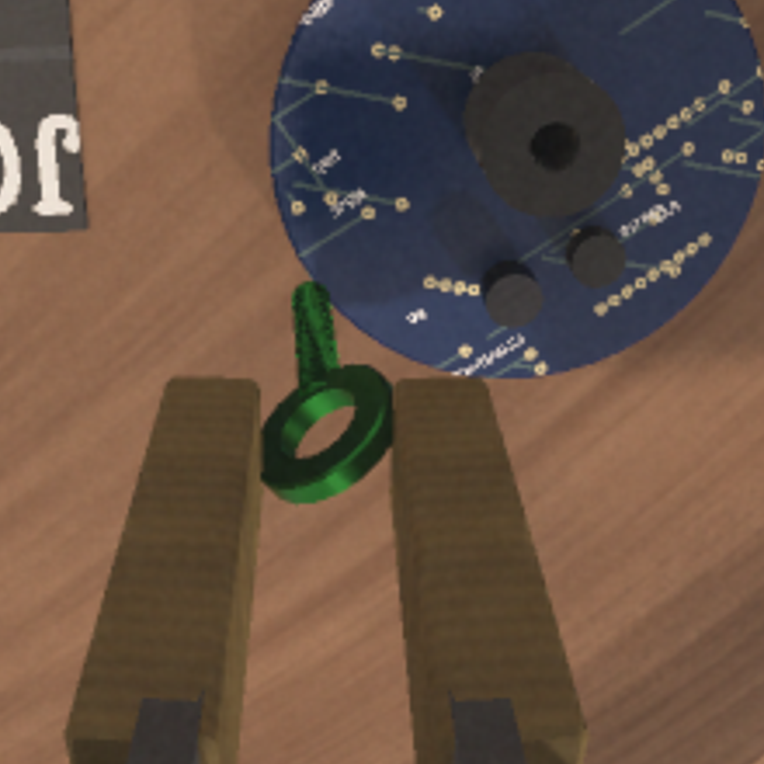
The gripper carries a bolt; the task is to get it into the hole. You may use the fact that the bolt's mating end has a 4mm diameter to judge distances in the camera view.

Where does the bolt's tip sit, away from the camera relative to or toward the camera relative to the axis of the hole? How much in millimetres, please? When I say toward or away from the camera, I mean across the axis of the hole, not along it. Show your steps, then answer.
Tip at (310,296), hole at (554,146)
Gap along the axis ≈ 0.5 mm
Pushed straight in, it lands at (310,294)
Its miss has a component of 69.7 px away from the camera
Scale that way ≈ 9.3 px/mm
Offset = 69.7 / 9.3 = 7.5 mm
So: Away, 7.5 mm

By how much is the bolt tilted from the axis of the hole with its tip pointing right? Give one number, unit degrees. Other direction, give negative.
-1

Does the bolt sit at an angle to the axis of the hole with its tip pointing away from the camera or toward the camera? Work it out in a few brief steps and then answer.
If it were straight, the bolt would be seen about 23° from end-on
It's seen about 33° from end-on
Its tail end leans 33 - 23 = 10° away from the camera, so its tip points toward the camera
So: Toward
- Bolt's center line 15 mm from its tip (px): (320,384)
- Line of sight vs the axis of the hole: 19 deg
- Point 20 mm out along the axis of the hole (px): (605,205)
